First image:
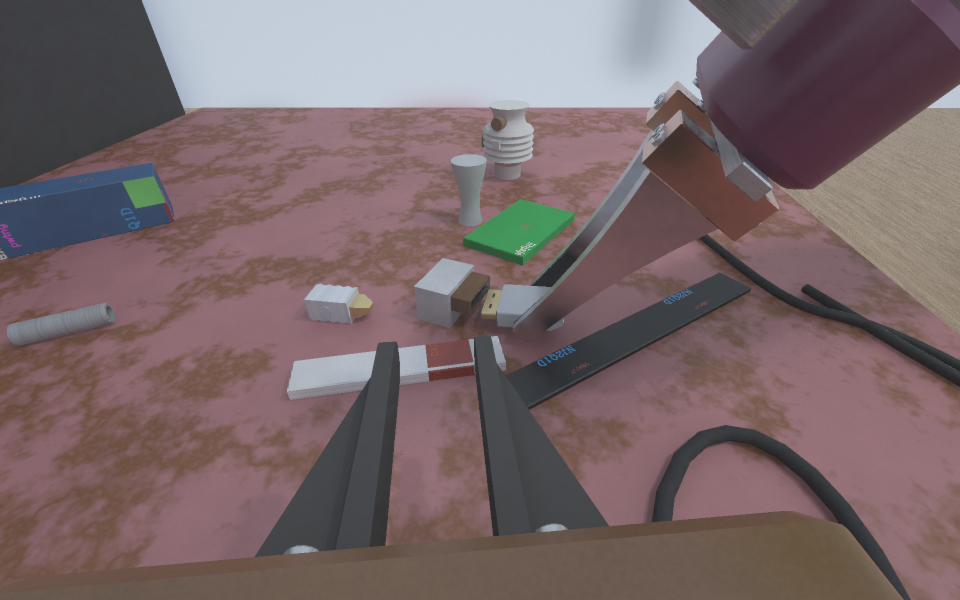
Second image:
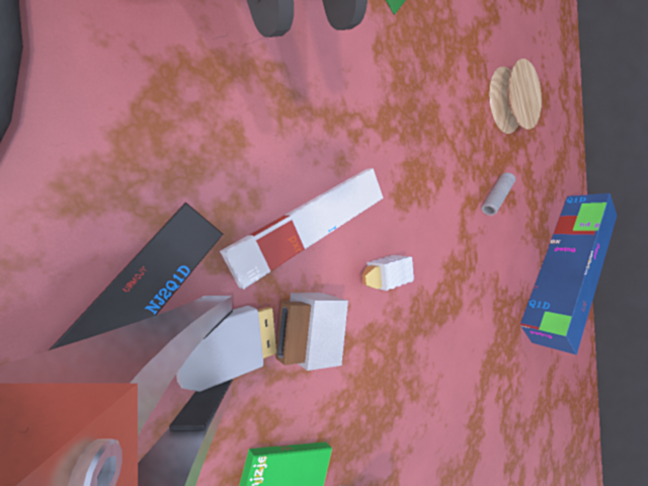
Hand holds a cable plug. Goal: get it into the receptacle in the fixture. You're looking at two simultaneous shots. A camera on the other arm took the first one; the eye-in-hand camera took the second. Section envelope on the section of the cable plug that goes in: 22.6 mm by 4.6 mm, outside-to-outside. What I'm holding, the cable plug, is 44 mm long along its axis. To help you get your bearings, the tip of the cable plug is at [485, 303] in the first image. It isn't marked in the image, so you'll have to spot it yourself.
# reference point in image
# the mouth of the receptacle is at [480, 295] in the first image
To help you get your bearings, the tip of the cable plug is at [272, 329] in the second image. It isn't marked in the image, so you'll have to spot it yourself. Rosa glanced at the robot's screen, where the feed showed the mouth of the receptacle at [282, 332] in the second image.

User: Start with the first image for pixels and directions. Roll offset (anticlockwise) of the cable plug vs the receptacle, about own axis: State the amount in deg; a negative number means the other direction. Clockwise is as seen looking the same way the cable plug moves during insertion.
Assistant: 1
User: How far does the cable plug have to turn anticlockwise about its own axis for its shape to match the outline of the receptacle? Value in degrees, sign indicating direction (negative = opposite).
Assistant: -1
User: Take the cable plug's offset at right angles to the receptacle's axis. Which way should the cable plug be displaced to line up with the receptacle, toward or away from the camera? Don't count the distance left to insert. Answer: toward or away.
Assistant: toward
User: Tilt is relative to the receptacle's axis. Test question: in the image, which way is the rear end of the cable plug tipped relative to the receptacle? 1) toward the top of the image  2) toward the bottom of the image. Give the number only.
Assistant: 1
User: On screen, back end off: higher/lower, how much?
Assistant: Higher, 10°
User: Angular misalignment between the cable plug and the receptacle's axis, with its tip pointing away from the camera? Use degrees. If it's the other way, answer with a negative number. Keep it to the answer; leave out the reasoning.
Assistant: -8
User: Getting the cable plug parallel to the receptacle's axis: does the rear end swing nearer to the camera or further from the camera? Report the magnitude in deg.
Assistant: Nearer, 8°
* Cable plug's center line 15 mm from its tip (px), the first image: [511, 305]
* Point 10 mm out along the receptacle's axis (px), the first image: [496, 299]
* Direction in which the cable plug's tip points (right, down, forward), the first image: [-0.98, -0.07, 0.21]
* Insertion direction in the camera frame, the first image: [-0.91, -0.24, 0.35]
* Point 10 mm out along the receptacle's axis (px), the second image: [263, 333]
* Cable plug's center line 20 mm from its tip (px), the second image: [233, 342]
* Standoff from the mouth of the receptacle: 3 mm
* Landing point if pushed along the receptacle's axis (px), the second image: [277, 329]
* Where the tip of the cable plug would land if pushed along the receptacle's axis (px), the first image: [480, 302]
